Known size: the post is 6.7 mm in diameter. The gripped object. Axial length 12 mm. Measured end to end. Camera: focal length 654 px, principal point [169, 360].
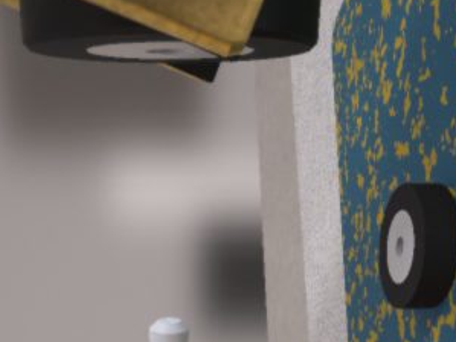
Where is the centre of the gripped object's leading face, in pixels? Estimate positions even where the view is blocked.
[170, 51]
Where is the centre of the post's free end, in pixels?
[169, 320]
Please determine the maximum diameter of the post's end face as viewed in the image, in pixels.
23 px
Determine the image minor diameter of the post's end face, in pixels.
6 px
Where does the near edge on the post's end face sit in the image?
[169, 323]
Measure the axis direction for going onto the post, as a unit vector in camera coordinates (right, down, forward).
[0.00, 0.95, 0.31]
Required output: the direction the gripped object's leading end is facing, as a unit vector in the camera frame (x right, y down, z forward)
[0.00, 0.94, 0.34]
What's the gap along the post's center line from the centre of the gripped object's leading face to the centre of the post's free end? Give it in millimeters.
41.7 mm
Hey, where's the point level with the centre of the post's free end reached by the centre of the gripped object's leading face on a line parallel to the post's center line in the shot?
[169, 318]
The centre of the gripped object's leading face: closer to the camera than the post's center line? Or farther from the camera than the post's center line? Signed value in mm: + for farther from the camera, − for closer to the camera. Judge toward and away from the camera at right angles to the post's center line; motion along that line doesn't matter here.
1.3
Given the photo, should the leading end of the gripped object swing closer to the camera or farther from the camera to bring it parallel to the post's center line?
Closer
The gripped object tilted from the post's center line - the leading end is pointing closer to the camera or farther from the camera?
Farther
